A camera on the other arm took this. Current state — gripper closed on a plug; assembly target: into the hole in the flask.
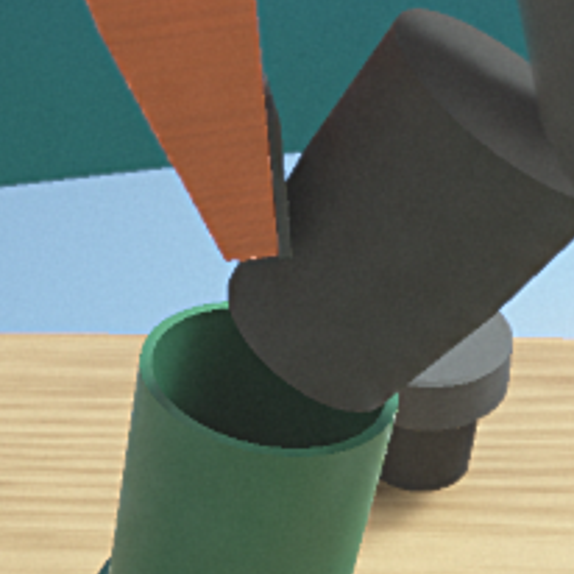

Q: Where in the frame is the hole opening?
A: (269, 373)
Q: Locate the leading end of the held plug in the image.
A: (310, 334)
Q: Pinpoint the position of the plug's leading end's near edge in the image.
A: (299, 390)
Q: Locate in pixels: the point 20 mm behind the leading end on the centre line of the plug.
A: (400, 230)
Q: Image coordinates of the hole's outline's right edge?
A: (386, 398)
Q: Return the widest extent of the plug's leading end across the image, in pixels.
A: 199
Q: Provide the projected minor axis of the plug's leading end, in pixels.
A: 98
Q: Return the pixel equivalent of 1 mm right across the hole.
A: 7.3
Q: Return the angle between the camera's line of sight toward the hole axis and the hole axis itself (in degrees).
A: 55
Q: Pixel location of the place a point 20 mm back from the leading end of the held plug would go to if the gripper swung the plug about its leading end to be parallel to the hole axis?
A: (338, 205)
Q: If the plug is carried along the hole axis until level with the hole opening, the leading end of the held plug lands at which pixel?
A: (300, 378)
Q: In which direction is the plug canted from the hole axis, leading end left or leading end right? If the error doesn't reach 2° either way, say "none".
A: Left
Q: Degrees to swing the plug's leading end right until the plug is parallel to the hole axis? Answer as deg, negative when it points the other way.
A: 24
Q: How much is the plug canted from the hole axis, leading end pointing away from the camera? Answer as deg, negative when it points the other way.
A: 0
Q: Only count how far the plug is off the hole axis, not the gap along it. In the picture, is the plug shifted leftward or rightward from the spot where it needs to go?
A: It's shifted rightward.
